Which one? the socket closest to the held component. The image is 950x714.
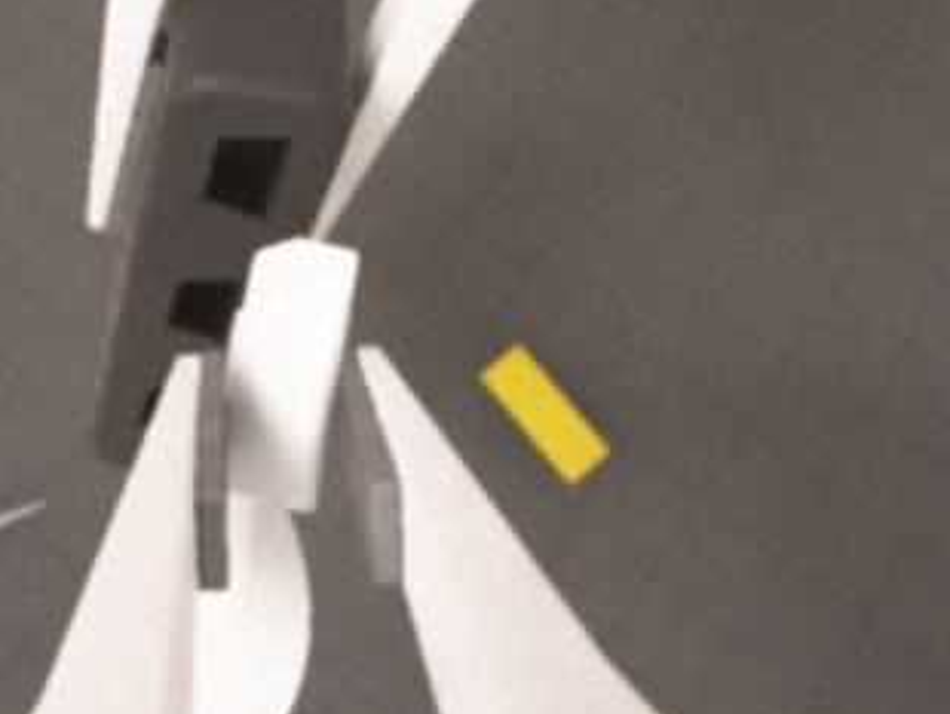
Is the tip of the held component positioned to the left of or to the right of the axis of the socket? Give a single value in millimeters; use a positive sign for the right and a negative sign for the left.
+7
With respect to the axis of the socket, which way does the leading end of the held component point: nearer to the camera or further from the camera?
nearer
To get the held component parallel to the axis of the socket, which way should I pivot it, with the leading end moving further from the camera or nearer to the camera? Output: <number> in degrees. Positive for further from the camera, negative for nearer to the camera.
+24
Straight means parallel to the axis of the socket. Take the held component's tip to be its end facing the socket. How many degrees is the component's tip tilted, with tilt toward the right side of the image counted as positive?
10°
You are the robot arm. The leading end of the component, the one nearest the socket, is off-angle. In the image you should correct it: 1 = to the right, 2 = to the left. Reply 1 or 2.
2
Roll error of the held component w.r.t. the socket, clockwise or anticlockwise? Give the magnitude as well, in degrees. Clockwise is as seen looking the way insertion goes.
clockwise, 16°
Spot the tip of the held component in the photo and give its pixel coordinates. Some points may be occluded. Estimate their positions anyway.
[301, 253]
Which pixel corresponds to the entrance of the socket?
[243, 178]
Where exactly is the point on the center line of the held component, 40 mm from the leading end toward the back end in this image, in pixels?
[221, 661]
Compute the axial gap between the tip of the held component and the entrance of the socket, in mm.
10 mm
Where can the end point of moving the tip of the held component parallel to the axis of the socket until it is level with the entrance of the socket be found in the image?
[302, 183]
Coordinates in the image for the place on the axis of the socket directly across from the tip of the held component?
[239, 248]
